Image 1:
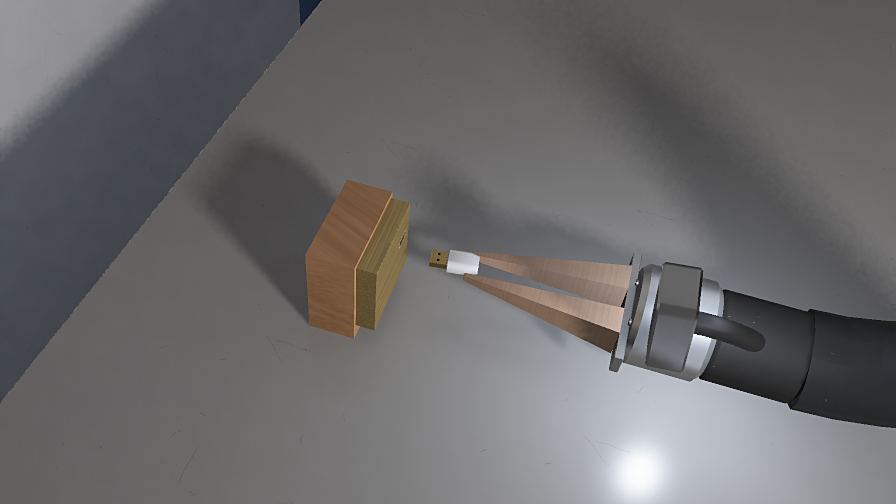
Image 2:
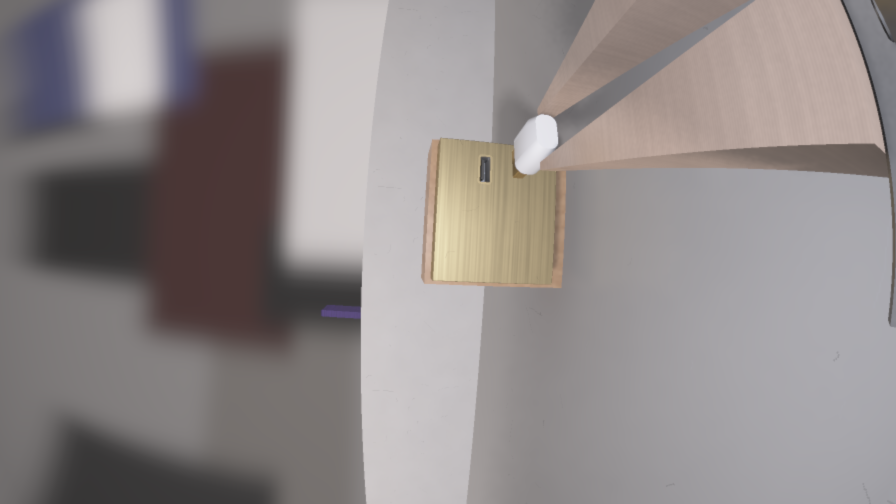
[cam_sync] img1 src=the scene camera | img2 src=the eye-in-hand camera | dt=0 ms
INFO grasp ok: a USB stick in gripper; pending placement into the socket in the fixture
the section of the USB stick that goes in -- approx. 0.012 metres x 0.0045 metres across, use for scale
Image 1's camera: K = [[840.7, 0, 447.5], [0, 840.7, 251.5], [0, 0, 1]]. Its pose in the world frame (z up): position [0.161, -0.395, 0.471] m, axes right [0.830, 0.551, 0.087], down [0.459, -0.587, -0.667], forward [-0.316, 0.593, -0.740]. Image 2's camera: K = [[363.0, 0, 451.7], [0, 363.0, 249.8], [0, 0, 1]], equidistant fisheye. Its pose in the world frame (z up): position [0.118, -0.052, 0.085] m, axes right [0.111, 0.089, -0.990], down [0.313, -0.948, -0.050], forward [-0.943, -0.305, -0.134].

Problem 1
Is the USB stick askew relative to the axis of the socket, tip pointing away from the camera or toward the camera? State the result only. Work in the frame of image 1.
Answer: Toward
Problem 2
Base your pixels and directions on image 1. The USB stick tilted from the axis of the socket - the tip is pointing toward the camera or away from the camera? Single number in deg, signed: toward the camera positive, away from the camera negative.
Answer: 6
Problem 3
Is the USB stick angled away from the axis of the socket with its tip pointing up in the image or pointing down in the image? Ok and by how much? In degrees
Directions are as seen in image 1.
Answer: 6° down
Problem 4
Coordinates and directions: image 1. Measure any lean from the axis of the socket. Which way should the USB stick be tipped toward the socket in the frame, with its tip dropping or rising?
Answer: rising
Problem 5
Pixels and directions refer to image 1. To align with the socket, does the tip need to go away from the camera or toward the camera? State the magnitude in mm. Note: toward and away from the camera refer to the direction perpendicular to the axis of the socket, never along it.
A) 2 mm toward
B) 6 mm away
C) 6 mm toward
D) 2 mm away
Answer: C
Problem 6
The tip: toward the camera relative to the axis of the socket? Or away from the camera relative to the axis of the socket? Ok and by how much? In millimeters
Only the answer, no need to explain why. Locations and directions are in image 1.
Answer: 6 mm away
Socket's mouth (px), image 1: [402, 239]
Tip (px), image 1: [430, 257]
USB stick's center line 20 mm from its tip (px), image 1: [459, 262]
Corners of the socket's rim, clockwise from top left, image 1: [405, 230], [405, 235], [399, 247], [399, 242]
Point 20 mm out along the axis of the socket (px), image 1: [430, 246]
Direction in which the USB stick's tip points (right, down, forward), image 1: [-0.99, -0.16, 0.02]
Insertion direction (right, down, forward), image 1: [-0.96, -0.26, 0.13]
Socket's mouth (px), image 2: [485, 169]
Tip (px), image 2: [517, 165]
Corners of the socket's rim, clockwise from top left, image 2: [480, 156], [490, 157], [489, 182], [479, 181]
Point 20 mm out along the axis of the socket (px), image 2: [495, 159]
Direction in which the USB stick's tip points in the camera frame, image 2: [-0.14, 0.13, 0.98]
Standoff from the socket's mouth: 21 mm
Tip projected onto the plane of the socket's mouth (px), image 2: [503, 174]
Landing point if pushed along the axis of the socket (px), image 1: [401, 249]
